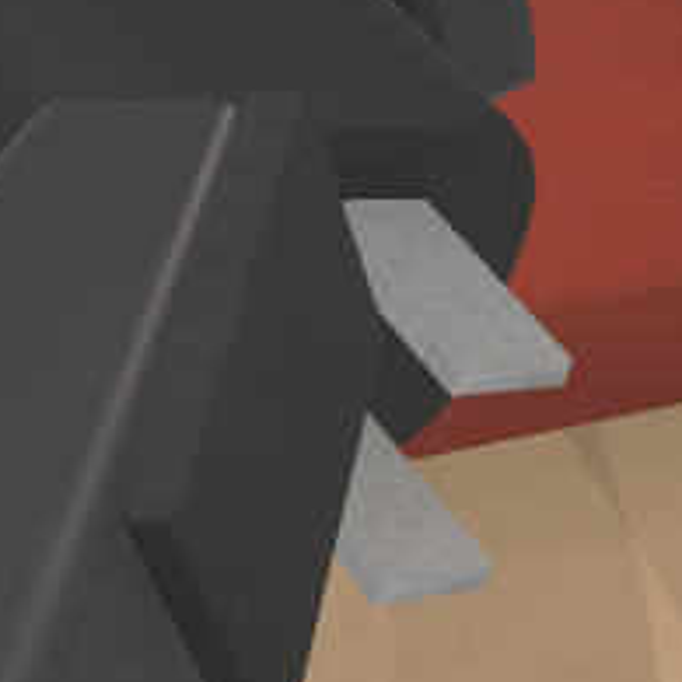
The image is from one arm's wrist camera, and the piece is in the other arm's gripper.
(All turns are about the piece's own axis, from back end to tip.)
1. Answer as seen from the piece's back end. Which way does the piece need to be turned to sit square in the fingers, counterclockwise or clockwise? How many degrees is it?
clockwise, 26°
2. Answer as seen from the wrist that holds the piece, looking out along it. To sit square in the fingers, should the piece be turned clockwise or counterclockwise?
clockwise
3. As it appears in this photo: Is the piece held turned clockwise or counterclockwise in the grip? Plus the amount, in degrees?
clockwise, 26°
